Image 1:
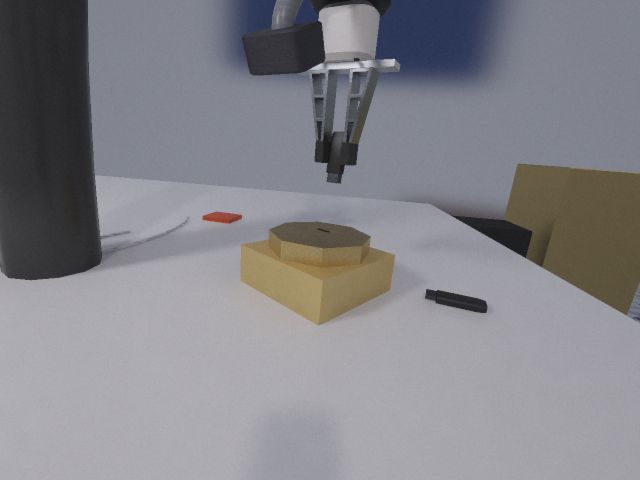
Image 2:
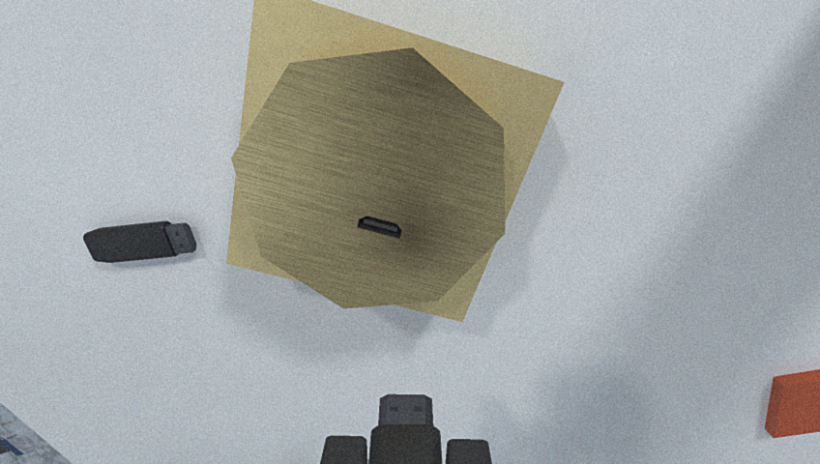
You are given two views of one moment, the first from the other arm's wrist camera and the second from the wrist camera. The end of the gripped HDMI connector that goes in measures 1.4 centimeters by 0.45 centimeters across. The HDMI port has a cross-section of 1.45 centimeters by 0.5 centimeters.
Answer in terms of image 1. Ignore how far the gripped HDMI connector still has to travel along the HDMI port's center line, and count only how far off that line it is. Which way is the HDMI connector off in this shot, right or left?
It's off to the right.

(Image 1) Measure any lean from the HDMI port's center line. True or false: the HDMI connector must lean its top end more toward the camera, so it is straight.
True

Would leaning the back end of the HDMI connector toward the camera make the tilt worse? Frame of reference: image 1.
No

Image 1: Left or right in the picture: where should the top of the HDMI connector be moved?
Left

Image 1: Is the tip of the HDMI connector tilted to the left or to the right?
The tip is tilted to the left.

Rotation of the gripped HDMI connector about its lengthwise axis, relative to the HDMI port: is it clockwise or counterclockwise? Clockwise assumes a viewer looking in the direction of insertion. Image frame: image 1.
counterclockwise

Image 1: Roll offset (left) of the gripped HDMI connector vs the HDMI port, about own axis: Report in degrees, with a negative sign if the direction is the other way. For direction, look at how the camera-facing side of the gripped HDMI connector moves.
-15

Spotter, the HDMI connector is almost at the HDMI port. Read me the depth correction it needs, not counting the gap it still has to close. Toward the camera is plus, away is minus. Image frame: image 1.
+33.8 mm
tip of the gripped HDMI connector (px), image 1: (333, 182)
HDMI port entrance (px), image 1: (323, 230)
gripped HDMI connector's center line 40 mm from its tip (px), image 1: (339, 140)
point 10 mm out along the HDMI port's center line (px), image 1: (324, 219)
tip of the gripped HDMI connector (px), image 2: (406, 398)
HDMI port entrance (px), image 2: (380, 226)
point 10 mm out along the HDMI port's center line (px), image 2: (377, 239)
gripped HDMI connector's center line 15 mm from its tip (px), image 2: (405, 456)
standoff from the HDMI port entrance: 0.0396 m
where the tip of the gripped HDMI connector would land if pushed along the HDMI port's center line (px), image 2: (408, 310)
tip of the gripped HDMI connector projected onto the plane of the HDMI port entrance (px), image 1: (329, 222)

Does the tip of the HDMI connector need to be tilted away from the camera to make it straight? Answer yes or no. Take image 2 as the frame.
yes

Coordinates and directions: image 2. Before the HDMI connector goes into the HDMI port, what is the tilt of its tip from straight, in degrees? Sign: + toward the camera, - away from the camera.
+11°

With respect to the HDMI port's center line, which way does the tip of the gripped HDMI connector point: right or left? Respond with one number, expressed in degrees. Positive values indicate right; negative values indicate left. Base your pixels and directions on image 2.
-2

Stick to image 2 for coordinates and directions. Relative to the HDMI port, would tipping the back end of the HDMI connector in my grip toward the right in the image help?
No
